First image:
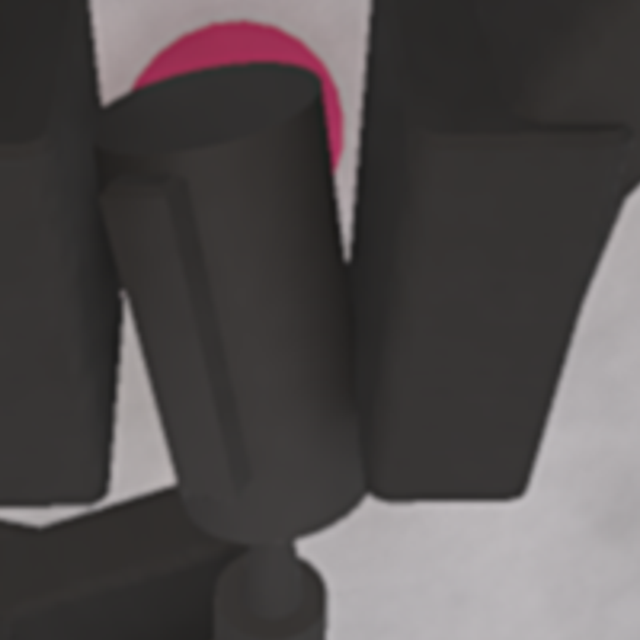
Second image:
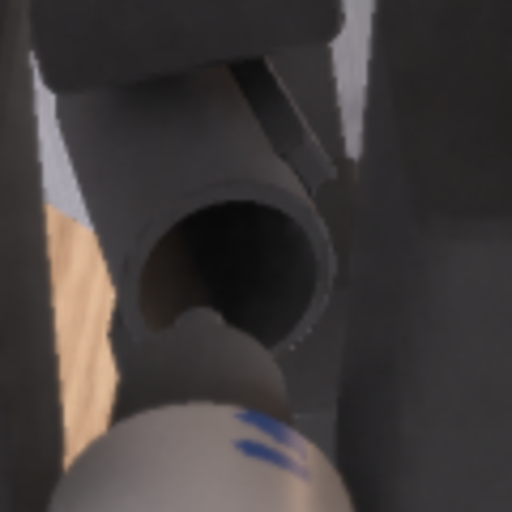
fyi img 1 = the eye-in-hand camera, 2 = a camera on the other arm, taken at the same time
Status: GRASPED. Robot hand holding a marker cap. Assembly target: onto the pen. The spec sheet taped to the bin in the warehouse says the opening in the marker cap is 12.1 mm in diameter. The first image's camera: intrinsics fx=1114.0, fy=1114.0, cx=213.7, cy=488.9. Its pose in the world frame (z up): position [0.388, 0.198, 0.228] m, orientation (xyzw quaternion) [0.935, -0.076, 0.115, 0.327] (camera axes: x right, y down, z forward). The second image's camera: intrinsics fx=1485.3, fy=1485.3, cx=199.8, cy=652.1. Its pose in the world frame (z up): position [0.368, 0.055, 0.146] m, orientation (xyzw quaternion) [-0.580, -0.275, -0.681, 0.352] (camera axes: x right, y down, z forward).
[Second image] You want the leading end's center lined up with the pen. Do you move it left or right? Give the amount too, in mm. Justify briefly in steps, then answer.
Leading end at (228, 285), pen at (200, 332)
Gap along the axis ≈ 6.8 mm
Pushed straight on, it lands at (230, 330)
Its miss has a component of 30.1 px right
Scale that way ≈ 16.2 px/mm
Offset = 30.1 / 16.2 = 1.9 mm
Answer: Left, 1.9 mm
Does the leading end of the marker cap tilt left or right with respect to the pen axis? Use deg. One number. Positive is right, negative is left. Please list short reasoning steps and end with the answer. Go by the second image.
Leading end at (228, 285)
20 mm back along its center line: (168, 149)
If it were straight, that would be at (224, 181)
The difference has a component of 55.6 px left
At about 13.25 px/mm, that's 55.6 / 13.25 = 4.2 mm
Its tail end leans asin(4.2 / 20) = 12° that way, so its leading end points right
Answer: 12
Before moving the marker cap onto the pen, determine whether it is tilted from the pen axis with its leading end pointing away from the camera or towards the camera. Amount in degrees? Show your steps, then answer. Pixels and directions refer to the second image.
Leading end at (228, 285)
20 mm back along its center line: (168, 149)
If it were straight, that would be at (224, 181)
The difference has a component of 35.9 px towards the camera
At about 13.22 px/mm, that's 35.9 / 13.22 = 2.7 mm
Its tail end leans asin(2.7 / 20) = 8° that way, so its leading end points away from the camera
Answer: Away, 8°
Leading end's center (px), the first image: (278, 483)
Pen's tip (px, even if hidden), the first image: (273, 523)
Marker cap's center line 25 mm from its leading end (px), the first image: (214, 166)
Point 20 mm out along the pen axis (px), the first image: (277, 331)
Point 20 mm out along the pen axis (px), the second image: (200, 215)
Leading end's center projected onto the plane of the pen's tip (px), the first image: (276, 541)
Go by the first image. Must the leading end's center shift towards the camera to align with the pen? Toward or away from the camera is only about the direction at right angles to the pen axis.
No
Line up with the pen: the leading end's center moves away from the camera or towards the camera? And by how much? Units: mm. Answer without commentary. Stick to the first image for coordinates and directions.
Away, 1.8 mm
